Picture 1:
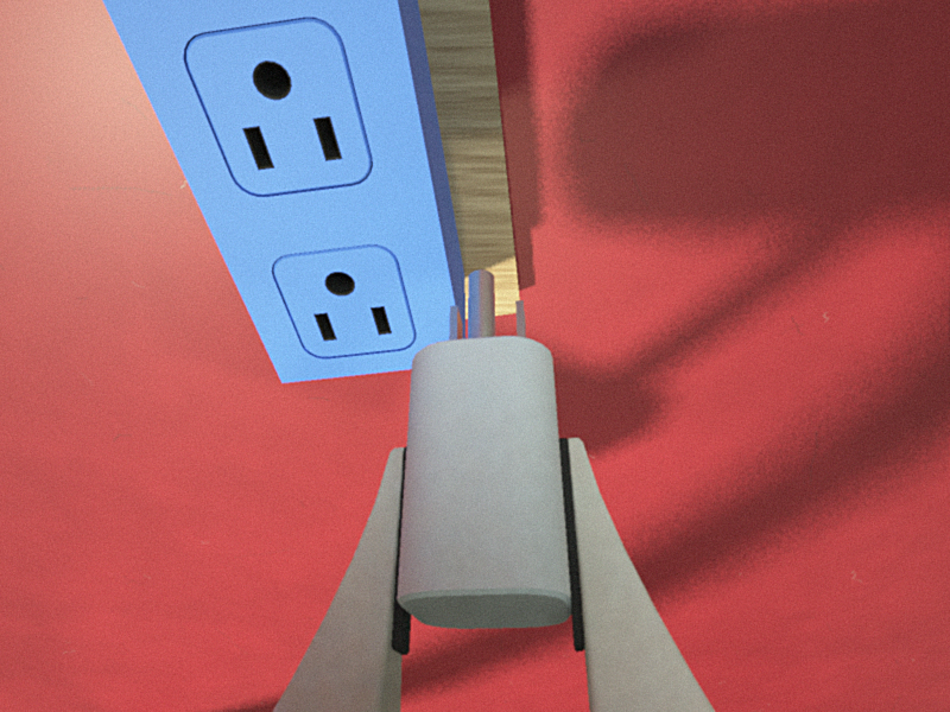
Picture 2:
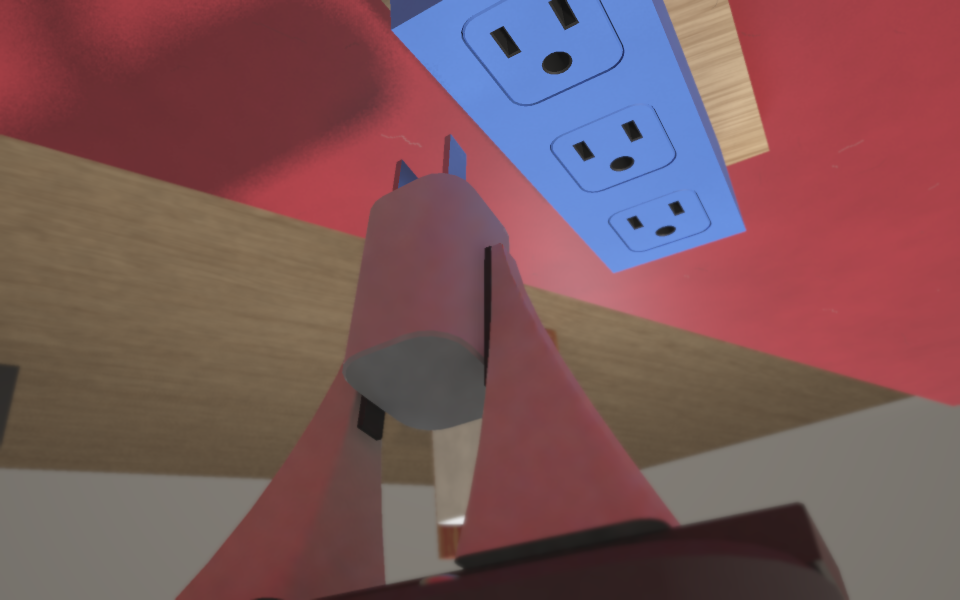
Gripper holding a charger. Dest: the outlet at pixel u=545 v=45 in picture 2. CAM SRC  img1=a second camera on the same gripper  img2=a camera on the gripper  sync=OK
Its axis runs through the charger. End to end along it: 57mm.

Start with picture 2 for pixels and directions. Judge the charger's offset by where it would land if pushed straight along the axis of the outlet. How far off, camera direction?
20.2 mm too far from the camera.
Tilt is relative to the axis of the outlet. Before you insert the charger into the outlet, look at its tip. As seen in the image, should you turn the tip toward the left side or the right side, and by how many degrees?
The left side, 4 degrees
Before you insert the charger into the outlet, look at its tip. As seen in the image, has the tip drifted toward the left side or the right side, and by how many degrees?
The right side, 4 degrees
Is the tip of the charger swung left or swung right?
It's swung right.
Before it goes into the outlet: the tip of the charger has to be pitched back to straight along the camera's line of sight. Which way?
Toward the lens
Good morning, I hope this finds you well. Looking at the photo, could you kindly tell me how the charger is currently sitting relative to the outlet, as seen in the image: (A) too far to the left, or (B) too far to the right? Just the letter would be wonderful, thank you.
A
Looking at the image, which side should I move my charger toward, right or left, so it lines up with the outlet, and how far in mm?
Right, 24.6 mm
